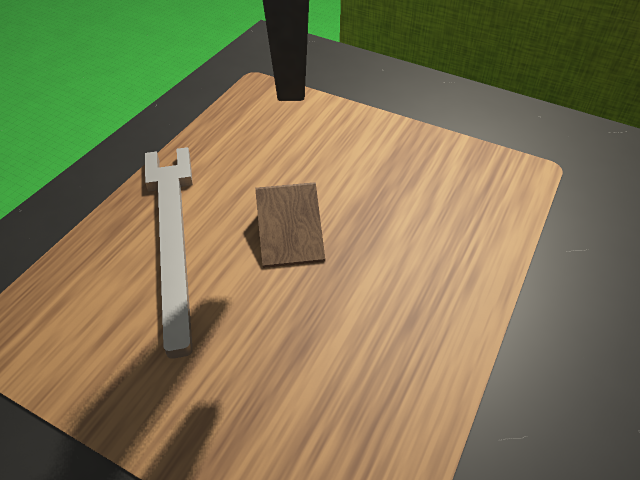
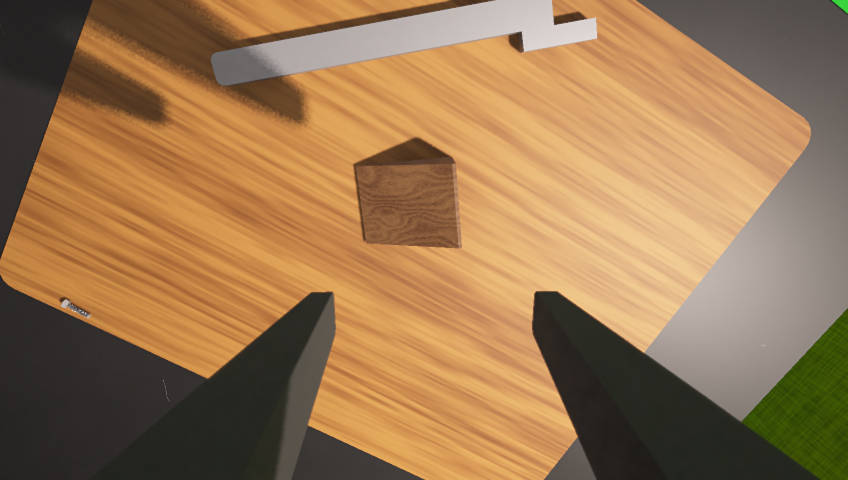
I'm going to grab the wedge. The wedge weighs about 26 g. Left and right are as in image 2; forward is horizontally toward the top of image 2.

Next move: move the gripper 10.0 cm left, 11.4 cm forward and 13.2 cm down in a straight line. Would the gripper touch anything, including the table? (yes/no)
no
